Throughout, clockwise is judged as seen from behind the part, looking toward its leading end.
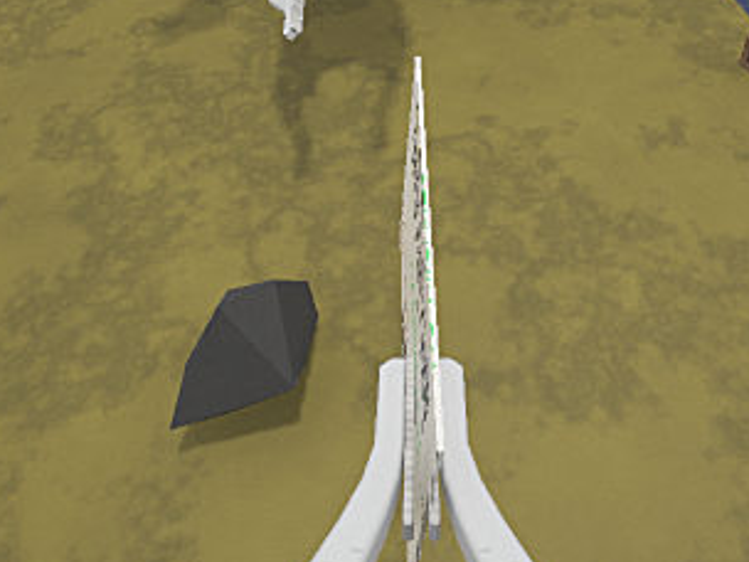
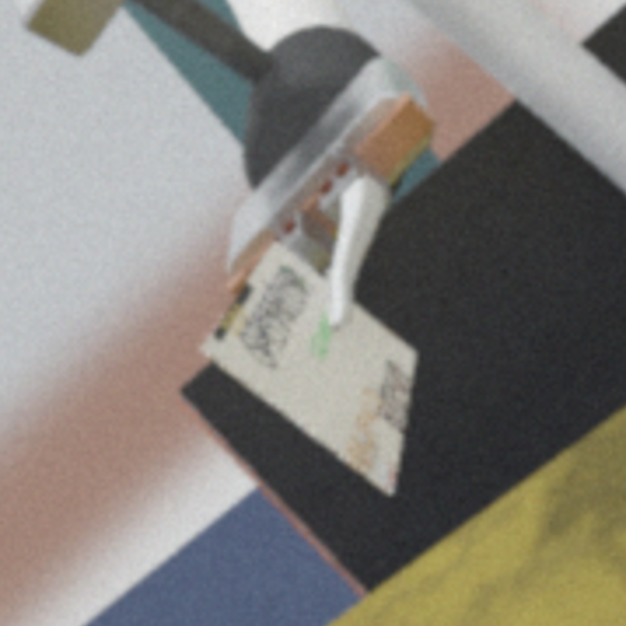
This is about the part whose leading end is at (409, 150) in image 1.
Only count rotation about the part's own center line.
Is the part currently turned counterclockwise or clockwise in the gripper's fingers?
Clockwise
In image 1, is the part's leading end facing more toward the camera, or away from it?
Away
